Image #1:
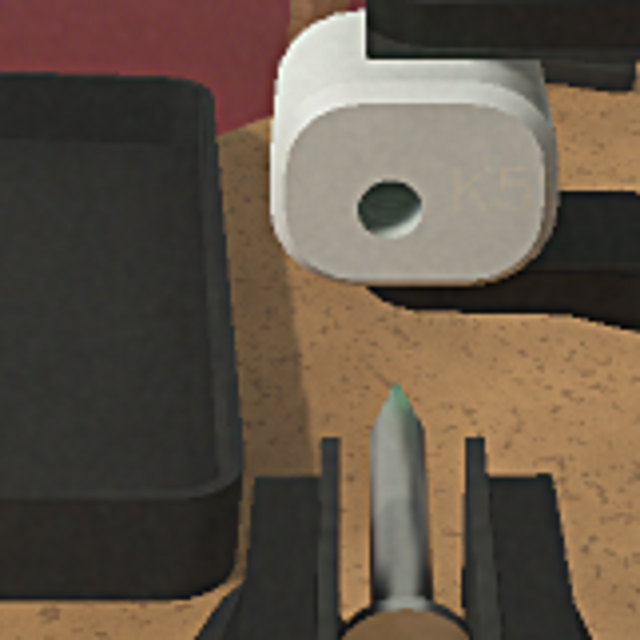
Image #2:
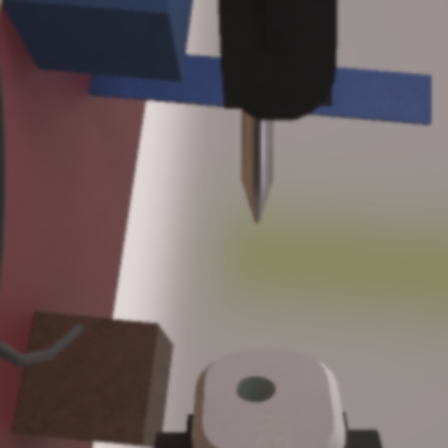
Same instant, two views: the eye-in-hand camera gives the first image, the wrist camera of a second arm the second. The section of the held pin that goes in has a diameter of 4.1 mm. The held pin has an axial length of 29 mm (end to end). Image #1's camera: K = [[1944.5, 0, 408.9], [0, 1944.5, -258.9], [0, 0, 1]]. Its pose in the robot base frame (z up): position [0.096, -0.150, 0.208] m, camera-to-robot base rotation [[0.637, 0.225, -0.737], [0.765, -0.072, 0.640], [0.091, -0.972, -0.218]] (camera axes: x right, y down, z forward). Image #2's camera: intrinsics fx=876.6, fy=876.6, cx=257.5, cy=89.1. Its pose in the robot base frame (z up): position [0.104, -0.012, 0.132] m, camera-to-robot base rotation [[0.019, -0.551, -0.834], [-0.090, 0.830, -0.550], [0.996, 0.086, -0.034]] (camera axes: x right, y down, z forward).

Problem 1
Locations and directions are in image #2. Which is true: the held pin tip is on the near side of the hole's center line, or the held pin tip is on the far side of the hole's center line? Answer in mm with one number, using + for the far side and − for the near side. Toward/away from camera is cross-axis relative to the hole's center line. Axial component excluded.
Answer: 0.0

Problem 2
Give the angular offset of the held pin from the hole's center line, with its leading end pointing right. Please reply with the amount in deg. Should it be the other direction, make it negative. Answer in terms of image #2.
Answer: 0

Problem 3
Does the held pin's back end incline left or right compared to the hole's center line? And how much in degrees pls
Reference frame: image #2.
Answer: 0 degrees
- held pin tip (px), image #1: (396, 386)
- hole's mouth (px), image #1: (390, 209)
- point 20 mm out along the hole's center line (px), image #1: (394, 342)
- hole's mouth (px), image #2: (255, 389)
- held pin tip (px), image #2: (257, 222)
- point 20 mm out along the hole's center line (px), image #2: (255, 262)
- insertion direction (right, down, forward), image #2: [0.00, 0.95, 0.32]
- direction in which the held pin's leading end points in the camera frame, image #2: [0.00, 0.95, 0.32]
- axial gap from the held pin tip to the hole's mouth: 25.9 mm
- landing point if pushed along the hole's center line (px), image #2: (256, 389)
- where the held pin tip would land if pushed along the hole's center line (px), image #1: (390, 208)
